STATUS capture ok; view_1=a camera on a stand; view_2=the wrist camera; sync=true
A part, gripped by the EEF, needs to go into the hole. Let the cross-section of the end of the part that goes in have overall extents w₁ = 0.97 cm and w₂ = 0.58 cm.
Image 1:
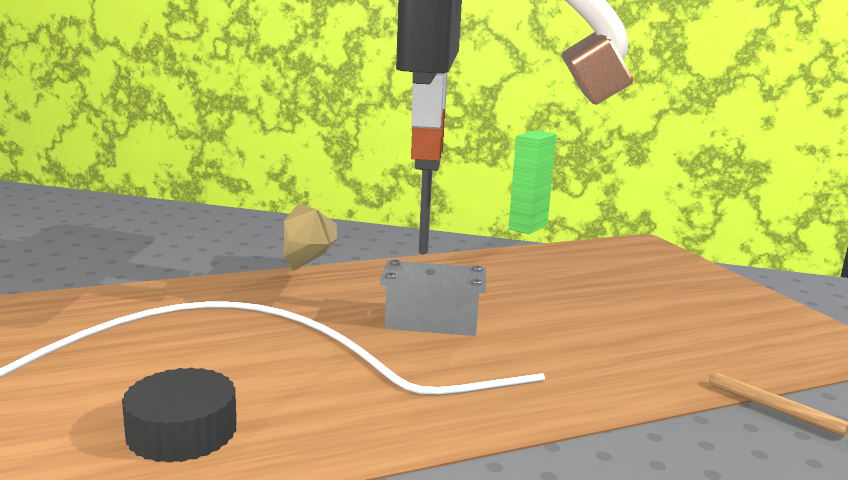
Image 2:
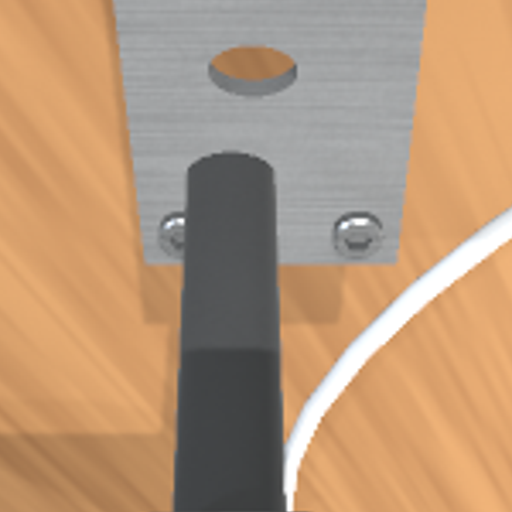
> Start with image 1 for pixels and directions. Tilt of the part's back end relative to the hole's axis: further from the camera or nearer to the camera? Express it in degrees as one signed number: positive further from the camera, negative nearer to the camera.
-1

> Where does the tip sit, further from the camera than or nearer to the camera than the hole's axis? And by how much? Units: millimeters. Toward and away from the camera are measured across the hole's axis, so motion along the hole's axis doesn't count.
further, 2.6 mm

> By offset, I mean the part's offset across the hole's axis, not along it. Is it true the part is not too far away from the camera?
No

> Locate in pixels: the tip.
[423, 251]

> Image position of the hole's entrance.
[430, 272]

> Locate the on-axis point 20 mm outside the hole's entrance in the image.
[431, 240]

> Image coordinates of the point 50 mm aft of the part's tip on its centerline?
[427, 169]

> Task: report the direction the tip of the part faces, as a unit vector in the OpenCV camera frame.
[-0.04, 0.94, 0.33]

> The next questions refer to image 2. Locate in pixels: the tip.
[230, 172]

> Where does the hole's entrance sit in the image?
[252, 71]

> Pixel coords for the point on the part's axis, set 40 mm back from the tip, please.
[229, 451]

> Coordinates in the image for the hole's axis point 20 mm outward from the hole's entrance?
[250, 183]

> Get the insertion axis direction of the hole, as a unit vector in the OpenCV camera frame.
[0.00, -0.81, 0.58]

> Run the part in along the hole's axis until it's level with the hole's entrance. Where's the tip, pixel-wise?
[233, 110]

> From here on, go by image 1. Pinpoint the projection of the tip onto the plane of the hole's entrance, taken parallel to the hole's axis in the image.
[422, 270]
